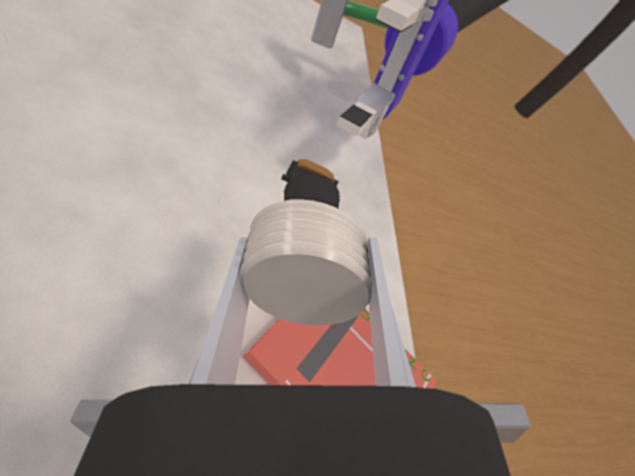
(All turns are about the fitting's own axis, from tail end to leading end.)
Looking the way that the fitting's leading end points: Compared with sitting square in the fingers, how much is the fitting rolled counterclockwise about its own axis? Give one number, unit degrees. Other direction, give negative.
-29
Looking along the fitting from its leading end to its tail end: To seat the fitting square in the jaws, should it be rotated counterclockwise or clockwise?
clockwise
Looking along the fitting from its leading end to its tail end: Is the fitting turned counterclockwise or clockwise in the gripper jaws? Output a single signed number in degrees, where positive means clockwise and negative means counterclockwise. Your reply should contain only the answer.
-29
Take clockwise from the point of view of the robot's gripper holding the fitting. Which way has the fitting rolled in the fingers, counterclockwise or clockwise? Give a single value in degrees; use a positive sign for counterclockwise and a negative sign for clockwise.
-29
